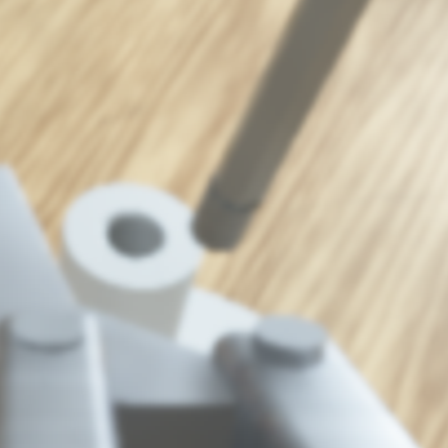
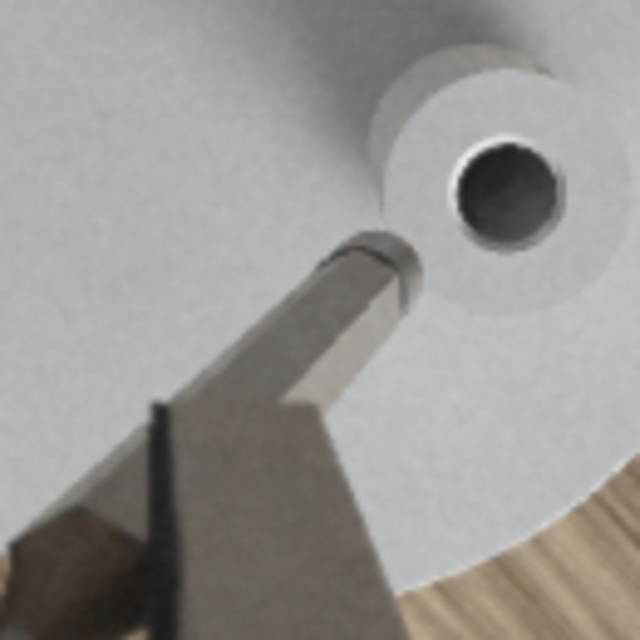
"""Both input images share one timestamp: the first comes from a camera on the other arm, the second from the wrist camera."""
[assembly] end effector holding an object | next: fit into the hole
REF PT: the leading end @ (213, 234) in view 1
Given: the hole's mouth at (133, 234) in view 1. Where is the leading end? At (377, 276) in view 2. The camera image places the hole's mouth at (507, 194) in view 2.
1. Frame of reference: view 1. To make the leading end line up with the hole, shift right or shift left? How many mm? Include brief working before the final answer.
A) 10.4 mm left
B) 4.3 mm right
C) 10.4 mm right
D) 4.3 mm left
Leading end at (213, 234), hole at (133, 234)
Gap along the axis ≈ 10.2 mm
Pushed straight in, it lands at (199, 282)
Its miss has a component of 76.0 px right
Scale that way ≈ 7.29 px/mm
Offset = 76.0 / 7.29 = 10.4 mm
Final answer: A
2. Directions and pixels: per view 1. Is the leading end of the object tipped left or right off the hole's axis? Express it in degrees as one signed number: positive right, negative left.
-6
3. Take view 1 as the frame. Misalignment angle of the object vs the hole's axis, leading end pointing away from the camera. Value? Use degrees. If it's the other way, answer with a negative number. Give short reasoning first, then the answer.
Leading end at (213, 234)
30 mm back along its center line: (282, 98)
If it were straight, that would be at (262, 69)
The difference has a component of 21.0 px towards the camera
At about 5.53 px/mm, that's 21.0 / 5.53 = 3.8 mm
Its rear end leans asin(3.8 / 30) = 7° that way, so its leading end points away from the camera
Final answer: 7
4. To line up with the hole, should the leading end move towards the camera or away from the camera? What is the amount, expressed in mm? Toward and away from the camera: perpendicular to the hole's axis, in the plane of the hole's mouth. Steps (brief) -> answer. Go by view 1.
Leading end at (213, 234), hole at (133, 234)
Gap along the axis ≈ 10.2 mm
Pushed straight in, it lands at (199, 282)
Its miss has a component of 30.0 px towards the camera
Scale that way ≈ 5.26 px/mm
Offset = 30.0 / 5.26 = 5.7 mm
Final answer: Away, 5.7 mm
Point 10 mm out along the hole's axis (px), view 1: (145, 186)
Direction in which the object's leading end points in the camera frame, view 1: [-0.07, 0.56, 0.82]
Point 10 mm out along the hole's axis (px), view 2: (517, 207)
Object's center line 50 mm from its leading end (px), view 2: (271, 385)
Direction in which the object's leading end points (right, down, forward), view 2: [0.23, -0.19, 0.96]
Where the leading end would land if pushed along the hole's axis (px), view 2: (372, 260)
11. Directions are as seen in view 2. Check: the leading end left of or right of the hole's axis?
Left
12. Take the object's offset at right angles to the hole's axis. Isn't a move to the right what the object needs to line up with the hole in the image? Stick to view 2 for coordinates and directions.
Yes
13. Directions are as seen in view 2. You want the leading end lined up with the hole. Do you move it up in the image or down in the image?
Up
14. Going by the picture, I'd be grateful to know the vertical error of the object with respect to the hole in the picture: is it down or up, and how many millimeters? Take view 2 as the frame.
Down, 5.4 mm
